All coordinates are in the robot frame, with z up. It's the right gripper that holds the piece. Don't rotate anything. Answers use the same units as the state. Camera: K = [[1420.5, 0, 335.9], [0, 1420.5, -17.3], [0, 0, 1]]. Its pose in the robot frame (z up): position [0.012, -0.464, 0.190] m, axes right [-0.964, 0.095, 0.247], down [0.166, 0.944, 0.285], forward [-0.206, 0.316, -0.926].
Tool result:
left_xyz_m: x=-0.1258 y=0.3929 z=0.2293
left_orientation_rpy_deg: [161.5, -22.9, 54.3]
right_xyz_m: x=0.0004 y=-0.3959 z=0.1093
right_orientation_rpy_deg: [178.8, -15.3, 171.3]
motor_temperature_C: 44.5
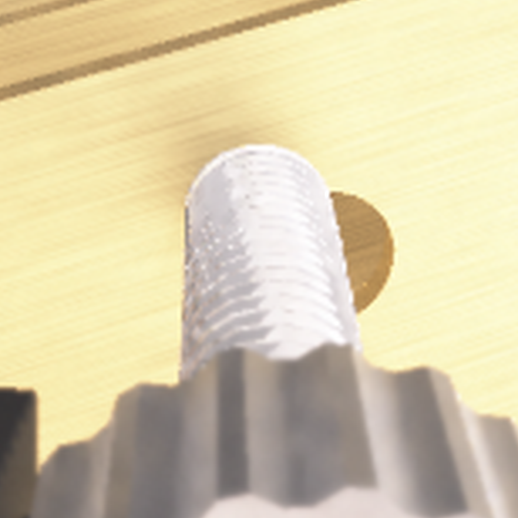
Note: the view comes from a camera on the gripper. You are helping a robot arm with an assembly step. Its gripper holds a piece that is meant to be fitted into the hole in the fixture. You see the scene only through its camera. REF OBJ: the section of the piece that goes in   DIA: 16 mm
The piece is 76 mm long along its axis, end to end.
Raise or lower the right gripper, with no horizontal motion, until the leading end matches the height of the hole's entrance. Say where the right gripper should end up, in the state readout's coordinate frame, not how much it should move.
x=0.0004 y=-0.3959 z=0.1067

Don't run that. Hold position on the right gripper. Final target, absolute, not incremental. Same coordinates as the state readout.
x=0.0004 y=-0.3959 z=0.1093
